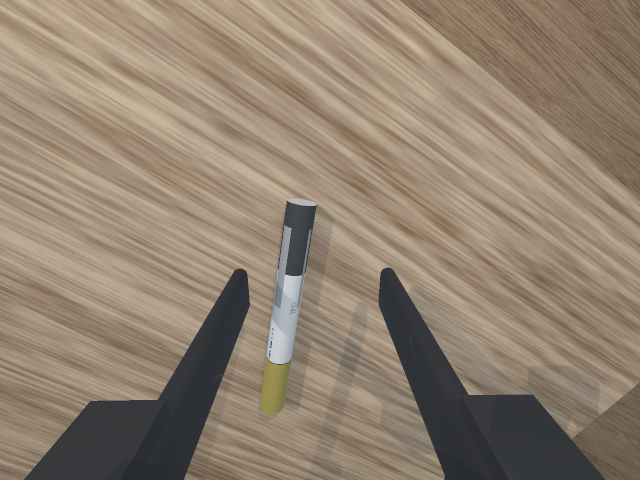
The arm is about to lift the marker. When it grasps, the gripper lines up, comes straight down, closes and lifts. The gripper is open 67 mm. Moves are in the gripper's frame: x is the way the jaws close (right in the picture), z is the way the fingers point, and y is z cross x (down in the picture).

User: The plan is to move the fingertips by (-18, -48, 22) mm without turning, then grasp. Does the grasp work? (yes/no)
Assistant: yes
